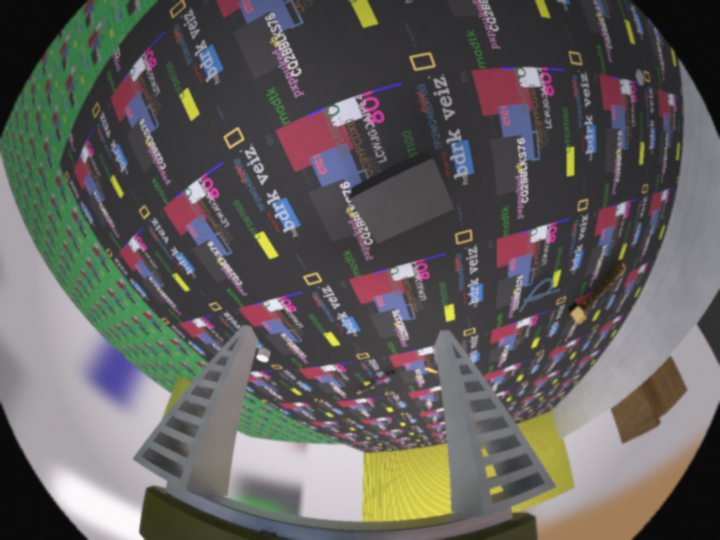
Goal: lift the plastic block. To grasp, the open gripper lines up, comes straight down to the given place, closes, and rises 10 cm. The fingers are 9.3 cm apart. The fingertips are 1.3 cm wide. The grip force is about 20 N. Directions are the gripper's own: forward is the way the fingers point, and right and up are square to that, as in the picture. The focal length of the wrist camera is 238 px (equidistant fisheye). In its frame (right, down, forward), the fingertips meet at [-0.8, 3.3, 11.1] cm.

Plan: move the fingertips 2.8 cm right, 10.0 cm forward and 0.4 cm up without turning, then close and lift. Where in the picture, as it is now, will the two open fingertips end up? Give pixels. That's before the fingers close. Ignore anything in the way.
[329, 230] and [443, 232]

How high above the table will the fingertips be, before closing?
2.4 cm

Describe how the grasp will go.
It slips out as the fingers close.
